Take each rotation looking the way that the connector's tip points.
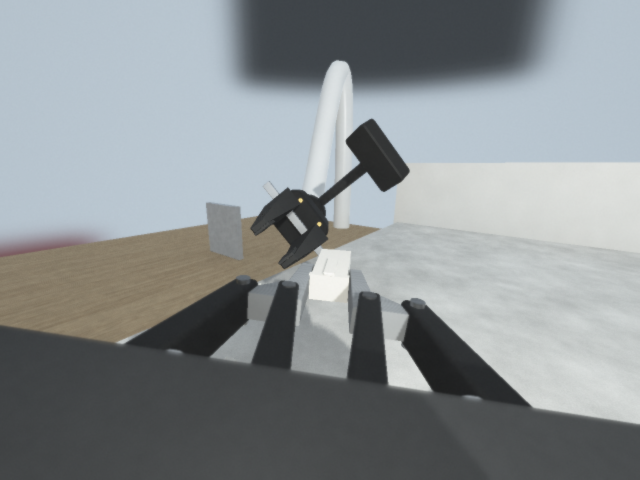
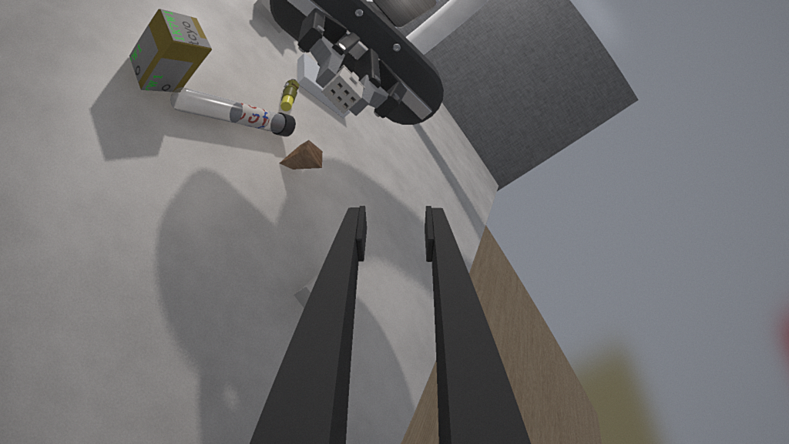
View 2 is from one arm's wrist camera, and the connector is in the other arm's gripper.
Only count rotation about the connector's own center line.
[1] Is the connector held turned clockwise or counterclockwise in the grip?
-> counterclockwise
